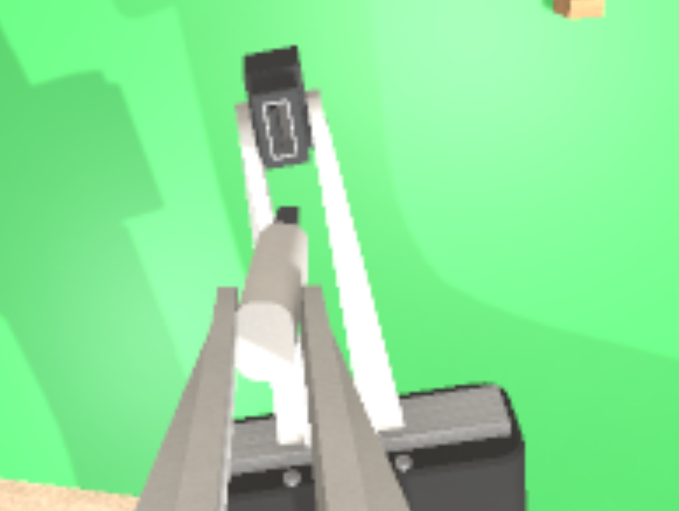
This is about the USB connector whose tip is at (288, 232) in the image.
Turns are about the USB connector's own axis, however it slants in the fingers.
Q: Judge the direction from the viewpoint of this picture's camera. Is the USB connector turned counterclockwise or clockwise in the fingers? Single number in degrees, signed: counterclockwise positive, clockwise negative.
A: 0
